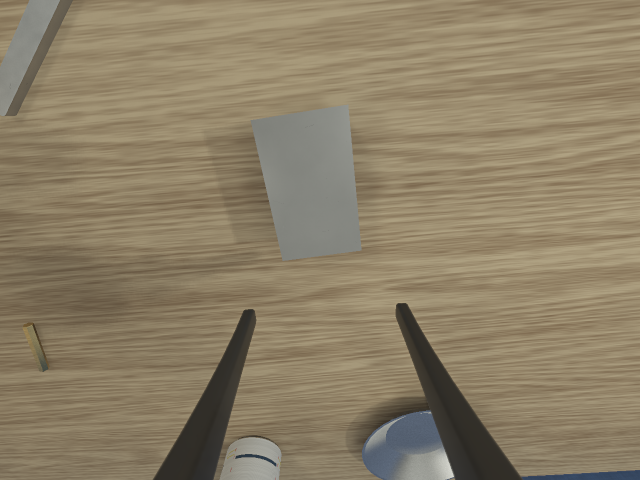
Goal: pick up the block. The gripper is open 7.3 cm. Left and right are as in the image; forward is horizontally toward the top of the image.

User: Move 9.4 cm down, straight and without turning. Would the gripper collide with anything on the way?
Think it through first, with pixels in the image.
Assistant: Path of the gripper's tip: [325, 312] to [322, 239]
Height above the table: 11.4 cm to 2.0 cm
Nothing is in the way.
Answer: No.
